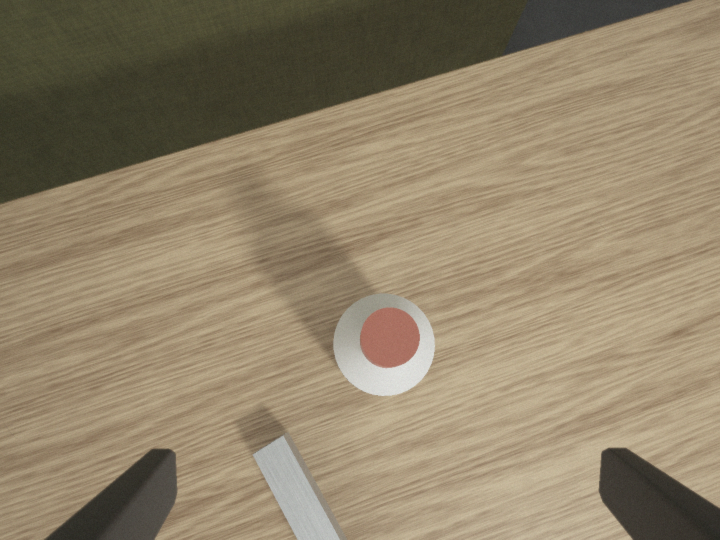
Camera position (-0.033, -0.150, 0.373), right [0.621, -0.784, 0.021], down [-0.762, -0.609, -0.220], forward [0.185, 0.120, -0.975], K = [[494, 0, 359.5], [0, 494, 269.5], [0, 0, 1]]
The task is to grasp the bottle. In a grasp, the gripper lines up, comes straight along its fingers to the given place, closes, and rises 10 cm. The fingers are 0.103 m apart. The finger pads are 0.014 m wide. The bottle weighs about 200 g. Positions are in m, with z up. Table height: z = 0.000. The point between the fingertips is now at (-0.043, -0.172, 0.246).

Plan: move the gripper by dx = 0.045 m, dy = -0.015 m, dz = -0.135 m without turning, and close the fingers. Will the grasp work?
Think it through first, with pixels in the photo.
Open fingertips: (346, 372) and (542, 372)
Their height above the table: 0.111 m
Way in: clear.
The fingers overlap it by 0.013 m from their tips.
They meet a corner or a slope.
That's too steep for friction to hold.
Answer: No

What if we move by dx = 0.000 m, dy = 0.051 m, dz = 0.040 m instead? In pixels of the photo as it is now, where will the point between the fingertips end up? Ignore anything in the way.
(178, 321)
